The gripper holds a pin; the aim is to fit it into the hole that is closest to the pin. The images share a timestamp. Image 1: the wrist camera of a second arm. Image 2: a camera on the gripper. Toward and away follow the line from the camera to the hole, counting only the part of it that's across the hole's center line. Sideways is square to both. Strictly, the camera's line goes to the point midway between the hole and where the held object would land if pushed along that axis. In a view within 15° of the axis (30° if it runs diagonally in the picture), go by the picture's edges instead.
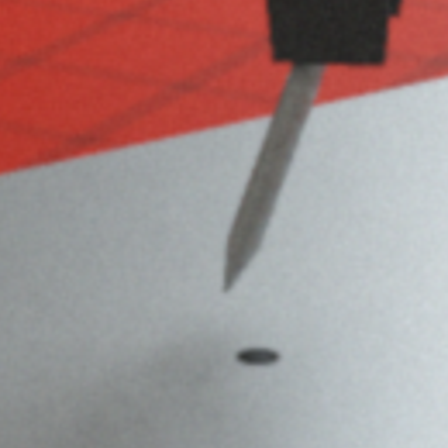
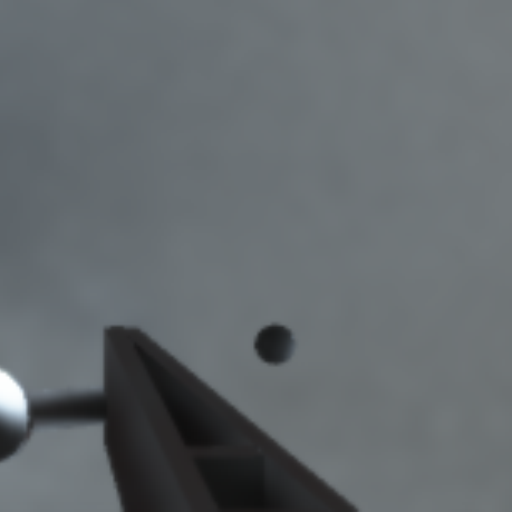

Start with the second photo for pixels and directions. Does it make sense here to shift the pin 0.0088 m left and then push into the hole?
Not yet. That move goes the wrong way. Swing the pin's back end 17.7 degrees right and 30.5 degrees away from the camera, pivoting on its tip. Shift the pin 0.0088 m right. Then push it straight in.
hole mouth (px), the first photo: [258, 356]
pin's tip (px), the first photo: [225, 292]
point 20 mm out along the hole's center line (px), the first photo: [255, 124]
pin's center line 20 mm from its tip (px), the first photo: [305, 74]
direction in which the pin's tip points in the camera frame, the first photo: [-0.36, 0.92, -0.16]
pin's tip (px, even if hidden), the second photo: [192, 397]
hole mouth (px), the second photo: [275, 344]
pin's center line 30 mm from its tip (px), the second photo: [53, 409]
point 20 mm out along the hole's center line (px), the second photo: [330, 432]
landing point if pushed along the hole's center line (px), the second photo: [188, 387]
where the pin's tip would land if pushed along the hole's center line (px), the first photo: [225, 317]

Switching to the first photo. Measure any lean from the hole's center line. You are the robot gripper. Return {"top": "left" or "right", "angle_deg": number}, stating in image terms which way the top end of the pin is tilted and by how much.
{"top": "right", "angle_deg": 20.7}

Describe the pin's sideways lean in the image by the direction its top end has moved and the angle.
Right, 20.7°
